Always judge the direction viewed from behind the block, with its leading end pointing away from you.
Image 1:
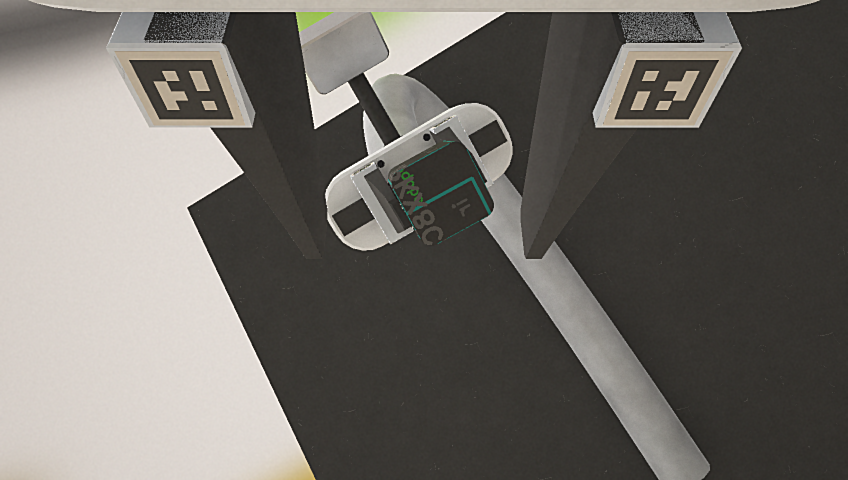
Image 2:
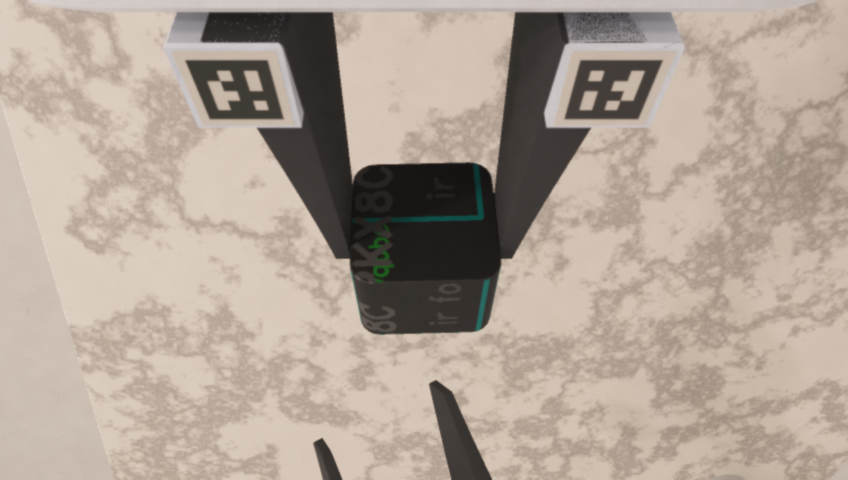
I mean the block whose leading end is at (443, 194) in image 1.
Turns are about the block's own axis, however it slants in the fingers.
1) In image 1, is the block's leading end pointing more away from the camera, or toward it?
Toward
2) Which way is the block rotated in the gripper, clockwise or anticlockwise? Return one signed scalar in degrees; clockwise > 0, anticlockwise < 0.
-2
